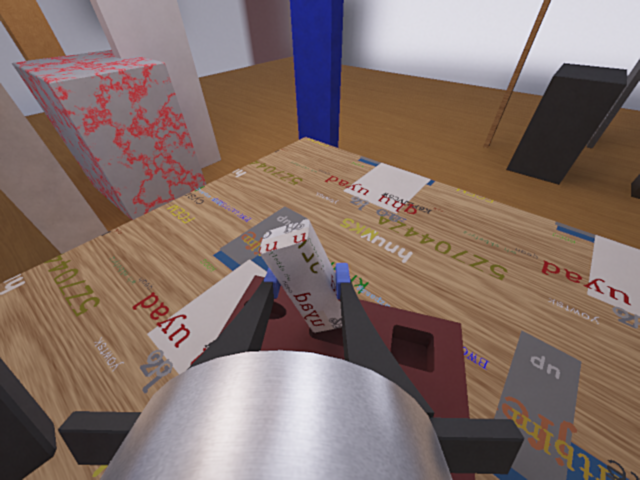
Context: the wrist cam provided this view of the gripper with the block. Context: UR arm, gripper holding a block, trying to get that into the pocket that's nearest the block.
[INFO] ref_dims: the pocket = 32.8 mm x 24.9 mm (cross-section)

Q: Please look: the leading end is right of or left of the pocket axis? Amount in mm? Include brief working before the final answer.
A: Leading end at (331,316), pocket at (334,326)
Gap along the axis ≈ 8.9 mm
Pushed straight in, it lands at (331,323)
Its miss has a component of 3.3 px left
Scale that way ≈ 1.42 px/mm
Offset = 3.3 / 1.42 = 2.3 mm
=> Left, 2.3 mm
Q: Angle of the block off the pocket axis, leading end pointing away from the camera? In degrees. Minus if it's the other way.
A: -4
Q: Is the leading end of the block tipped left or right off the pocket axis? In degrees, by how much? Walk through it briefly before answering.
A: Leading end at (331,316)
50 mm back along its center line: (302,266)
If it were straight, that would be at (332,268)
The difference has a component of 31.3 px left
At about 1.74 px/mm, that's 31.3 / 1.74 = 18.0 mm
Its top leans asin(18.0 / 50) = 21° that way, so its leading end points right
=> Right, 21°
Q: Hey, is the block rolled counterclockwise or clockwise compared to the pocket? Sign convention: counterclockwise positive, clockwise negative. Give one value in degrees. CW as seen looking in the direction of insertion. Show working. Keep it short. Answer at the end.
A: Across its leading end, its midline runs from (312,320) to (351,312)
Matched to the pocket, that would run from (313,315) to (350,317)
So it's rolled about 15° counterclockwise
=> 15
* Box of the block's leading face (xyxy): [311, 300, 351, 333]
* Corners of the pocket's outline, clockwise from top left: (317,306), (360,317), (353,349), (306,336)
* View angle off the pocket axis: 29°
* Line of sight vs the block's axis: 41°
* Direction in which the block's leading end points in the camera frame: [0.36, 0.74, 0.56]
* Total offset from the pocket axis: 3.4 mm
